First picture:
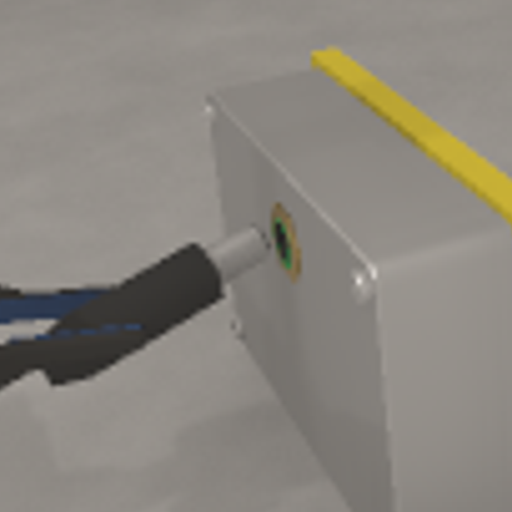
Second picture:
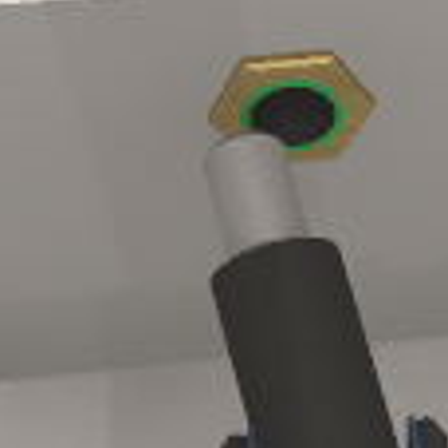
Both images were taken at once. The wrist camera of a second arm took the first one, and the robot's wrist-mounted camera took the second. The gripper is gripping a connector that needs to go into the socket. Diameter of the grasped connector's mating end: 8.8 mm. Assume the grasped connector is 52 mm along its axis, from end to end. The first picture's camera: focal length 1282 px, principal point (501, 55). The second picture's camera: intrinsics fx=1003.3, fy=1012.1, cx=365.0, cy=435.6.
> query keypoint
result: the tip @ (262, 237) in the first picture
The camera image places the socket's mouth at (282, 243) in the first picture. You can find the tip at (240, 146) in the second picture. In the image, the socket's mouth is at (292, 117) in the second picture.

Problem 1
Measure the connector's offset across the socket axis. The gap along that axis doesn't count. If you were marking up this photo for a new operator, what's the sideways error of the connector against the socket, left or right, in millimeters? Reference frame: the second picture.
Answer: Left, 5.8 mm
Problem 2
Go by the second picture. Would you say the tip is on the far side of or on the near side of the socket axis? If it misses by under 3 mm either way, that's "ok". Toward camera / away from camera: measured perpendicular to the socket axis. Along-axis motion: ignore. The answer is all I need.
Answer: ok
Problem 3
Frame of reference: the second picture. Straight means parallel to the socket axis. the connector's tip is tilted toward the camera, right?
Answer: yes
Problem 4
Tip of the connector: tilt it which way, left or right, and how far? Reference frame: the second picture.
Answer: 10° to the right
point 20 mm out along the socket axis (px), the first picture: (191, 267)
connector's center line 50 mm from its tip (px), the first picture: (51, 362)
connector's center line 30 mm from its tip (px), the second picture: (317, 415)
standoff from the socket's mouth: 2.7 mm
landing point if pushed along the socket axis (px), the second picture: (239, 125)
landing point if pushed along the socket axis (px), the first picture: (274, 234)
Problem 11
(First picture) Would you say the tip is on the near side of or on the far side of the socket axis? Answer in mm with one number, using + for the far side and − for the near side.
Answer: 5.4
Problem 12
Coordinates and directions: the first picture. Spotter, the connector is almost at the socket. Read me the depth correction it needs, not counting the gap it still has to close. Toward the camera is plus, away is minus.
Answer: +5.4 mm
